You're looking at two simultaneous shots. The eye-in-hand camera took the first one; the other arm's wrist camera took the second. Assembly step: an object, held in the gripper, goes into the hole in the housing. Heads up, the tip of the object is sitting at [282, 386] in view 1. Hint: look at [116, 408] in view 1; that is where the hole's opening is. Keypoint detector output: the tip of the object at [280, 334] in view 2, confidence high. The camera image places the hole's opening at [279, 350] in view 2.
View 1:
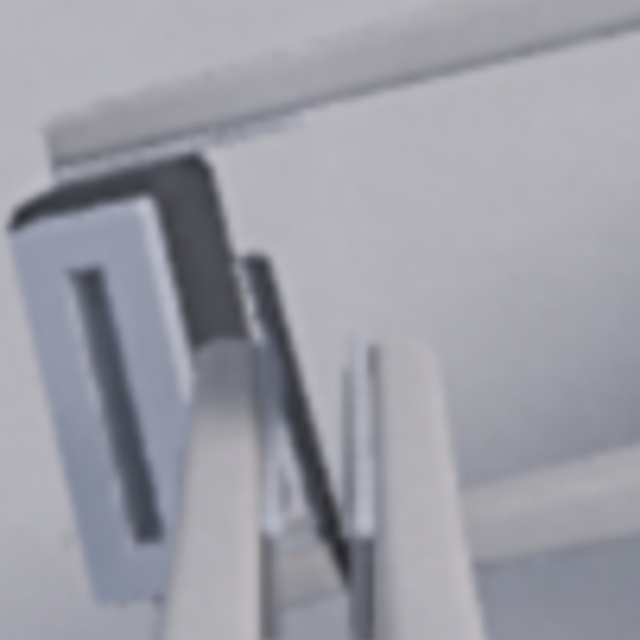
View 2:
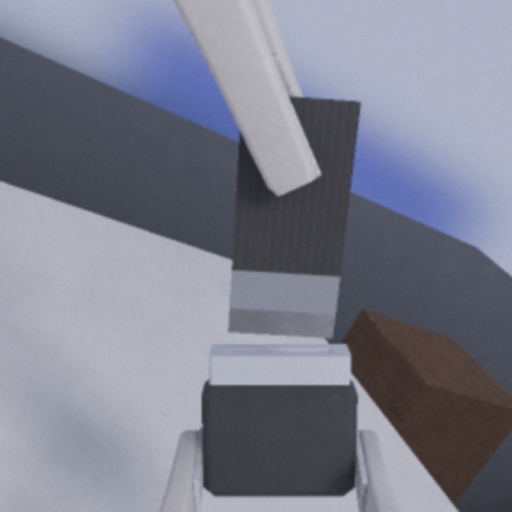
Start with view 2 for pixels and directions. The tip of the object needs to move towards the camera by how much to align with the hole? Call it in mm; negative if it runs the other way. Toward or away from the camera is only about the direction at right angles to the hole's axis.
-11
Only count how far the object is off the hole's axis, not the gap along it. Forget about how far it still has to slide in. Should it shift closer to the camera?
No
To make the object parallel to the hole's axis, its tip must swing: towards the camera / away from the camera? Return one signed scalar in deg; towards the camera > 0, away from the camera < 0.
9
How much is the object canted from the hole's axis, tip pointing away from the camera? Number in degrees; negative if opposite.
9
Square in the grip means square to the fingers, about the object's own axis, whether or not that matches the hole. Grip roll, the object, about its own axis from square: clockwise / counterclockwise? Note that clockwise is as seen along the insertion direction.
Counterclockwise
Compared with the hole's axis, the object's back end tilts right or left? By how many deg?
Right, 5°
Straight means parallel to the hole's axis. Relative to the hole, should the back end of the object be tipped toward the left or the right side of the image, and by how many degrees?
Toward the left side, 5 degrees
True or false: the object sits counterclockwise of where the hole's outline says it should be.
True.
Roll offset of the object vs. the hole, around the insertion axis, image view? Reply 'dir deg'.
ccw 2
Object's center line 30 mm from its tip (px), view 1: [304, 419]
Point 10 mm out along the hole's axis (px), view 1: [88, 438]
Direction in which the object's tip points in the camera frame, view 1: [-0.04, 0.00, 1.00]
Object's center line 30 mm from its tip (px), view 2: [298, 134]
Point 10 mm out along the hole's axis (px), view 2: [279, 291]
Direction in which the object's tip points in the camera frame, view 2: [-0.08, 0.88, 0.46]
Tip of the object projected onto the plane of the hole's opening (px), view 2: [280, 367]
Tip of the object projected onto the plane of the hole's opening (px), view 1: [292, 371]
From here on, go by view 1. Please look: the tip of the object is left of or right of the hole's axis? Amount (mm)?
Right, 11 mm
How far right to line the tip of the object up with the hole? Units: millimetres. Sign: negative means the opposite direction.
-11
